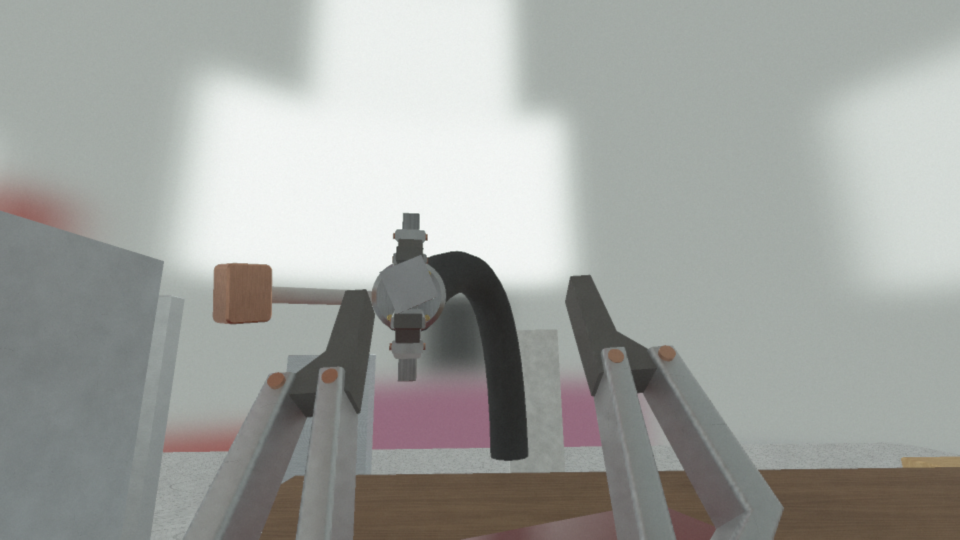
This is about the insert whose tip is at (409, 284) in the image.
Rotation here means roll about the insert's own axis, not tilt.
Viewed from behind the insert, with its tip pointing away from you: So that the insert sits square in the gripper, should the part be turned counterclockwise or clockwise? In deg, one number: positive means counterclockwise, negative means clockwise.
+24
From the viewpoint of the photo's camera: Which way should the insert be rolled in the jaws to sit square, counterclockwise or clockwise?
clockwise
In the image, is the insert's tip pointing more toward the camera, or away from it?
toward
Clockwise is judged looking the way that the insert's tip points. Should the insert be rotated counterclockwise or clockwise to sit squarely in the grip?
counterclockwise
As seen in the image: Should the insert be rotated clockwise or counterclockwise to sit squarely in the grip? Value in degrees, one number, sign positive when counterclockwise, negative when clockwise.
-24
